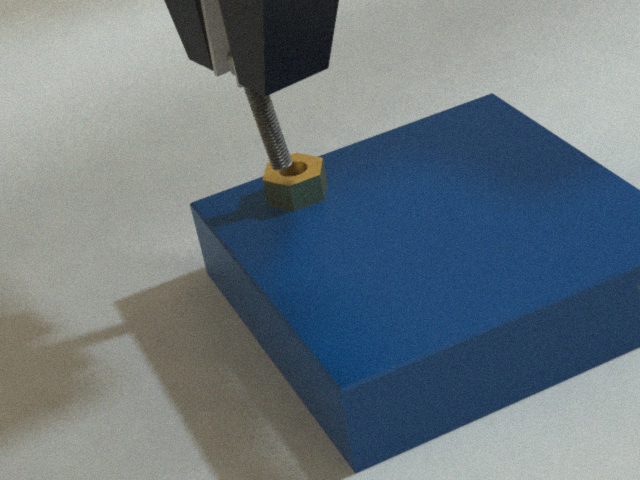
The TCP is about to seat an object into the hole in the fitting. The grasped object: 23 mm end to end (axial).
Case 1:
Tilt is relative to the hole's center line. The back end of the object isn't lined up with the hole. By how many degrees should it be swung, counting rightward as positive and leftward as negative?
+6.9°
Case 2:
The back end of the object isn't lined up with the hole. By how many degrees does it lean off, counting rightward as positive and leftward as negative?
-6.9°
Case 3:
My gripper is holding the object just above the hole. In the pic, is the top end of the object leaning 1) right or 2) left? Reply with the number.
2
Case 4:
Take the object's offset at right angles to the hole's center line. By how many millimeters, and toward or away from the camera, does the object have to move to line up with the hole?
2 mm away from the camera.
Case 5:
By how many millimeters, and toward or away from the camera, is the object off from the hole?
2 mm toward the camera.
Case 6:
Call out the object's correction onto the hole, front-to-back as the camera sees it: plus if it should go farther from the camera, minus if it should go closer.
+2 mm
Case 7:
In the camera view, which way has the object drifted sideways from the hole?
To the left
